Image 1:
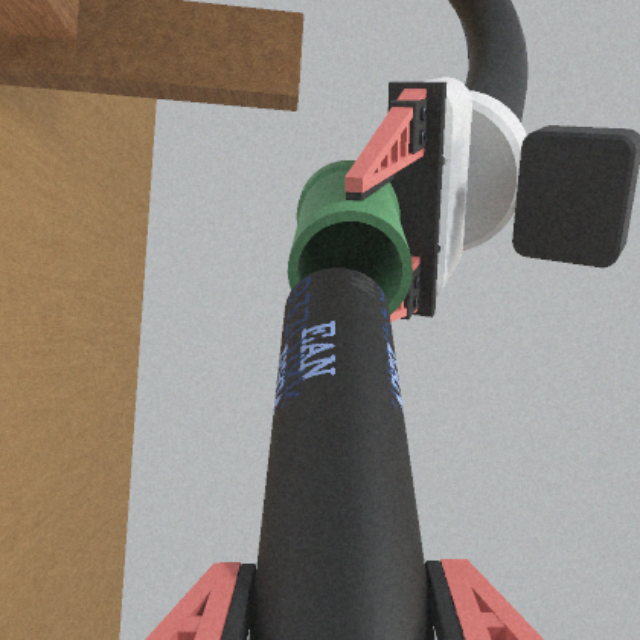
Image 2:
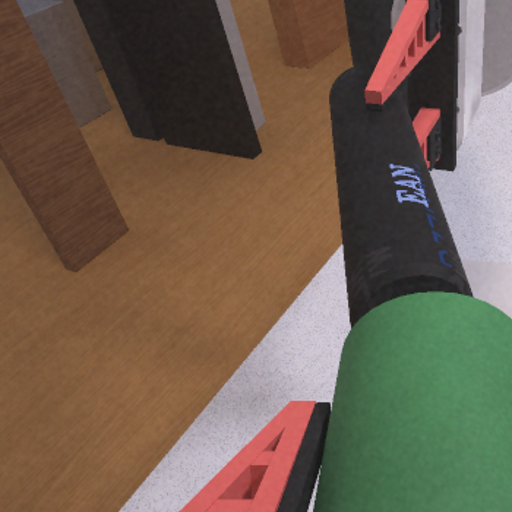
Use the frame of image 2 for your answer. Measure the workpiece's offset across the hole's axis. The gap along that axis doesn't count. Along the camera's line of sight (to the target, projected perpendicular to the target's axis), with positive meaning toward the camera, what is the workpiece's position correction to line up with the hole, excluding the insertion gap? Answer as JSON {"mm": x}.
{"mm": 4}

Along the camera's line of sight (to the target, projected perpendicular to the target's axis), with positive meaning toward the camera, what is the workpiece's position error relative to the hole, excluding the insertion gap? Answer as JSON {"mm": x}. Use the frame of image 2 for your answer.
{"mm": -4}

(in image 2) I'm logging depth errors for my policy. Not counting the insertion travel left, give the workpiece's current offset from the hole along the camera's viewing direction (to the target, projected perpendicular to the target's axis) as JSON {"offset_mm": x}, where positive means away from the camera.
{"offset_mm": 4}

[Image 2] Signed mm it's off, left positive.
4 mm

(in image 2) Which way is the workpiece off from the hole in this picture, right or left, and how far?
Left, 4 mm

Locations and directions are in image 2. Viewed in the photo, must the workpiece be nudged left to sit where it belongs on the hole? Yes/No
No

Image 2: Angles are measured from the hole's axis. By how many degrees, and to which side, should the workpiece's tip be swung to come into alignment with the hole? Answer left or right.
11 degrees, left

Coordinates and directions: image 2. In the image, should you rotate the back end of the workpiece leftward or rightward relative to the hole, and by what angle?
Rightward, 11°

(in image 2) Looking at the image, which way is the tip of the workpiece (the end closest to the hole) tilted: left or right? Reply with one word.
right
